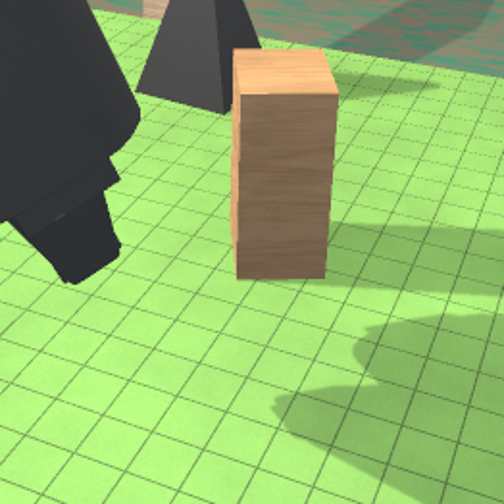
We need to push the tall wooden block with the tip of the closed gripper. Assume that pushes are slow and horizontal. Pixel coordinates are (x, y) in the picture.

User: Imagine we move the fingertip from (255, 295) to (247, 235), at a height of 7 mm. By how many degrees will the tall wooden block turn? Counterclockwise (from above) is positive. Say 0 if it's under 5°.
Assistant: -51
